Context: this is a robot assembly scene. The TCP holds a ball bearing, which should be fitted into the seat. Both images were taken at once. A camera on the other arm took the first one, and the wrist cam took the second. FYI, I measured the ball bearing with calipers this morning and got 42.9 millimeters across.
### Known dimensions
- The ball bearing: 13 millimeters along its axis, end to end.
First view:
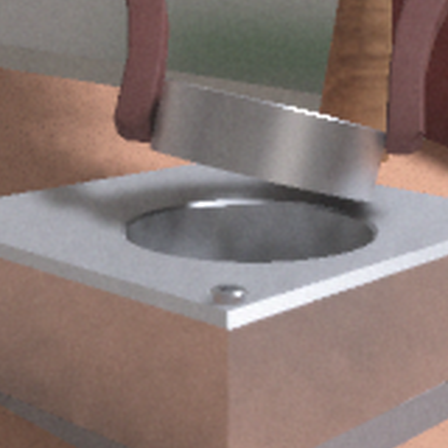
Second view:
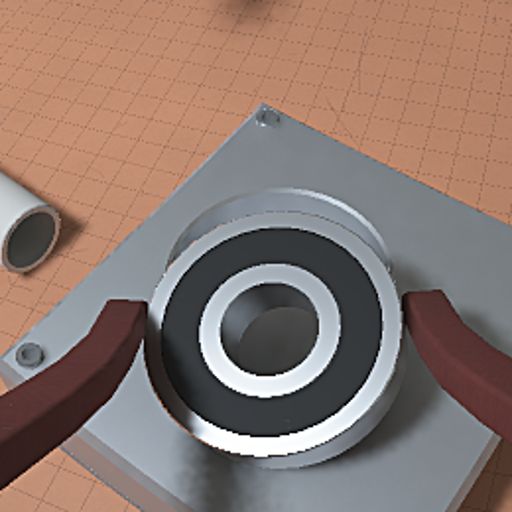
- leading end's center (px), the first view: (261, 174)
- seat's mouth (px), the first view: (251, 228)
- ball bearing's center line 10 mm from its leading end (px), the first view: (273, 122)
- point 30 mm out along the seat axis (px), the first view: (252, 54)
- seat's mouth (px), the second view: (279, 278)
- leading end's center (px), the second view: (283, 349)
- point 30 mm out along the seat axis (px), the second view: (281, 184)
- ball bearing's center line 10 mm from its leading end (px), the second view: (272, 333)
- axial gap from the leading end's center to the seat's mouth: 6 mm
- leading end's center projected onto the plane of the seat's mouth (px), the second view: (283, 363)
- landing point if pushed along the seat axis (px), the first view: (261, 204)
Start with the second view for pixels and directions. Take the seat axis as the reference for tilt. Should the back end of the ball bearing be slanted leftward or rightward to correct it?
It should be slanted rightward.
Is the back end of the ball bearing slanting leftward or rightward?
It slants leftward.
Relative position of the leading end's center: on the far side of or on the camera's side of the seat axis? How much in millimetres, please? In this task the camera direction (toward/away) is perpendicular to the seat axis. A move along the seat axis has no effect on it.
19 mm to the camera's side
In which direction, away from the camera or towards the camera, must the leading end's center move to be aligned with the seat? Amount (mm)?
19 mm away
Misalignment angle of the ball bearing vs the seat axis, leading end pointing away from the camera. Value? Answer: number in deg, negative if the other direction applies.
11
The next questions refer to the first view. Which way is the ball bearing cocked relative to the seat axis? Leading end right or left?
left
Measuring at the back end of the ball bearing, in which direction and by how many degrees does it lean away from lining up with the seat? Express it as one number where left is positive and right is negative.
-13°
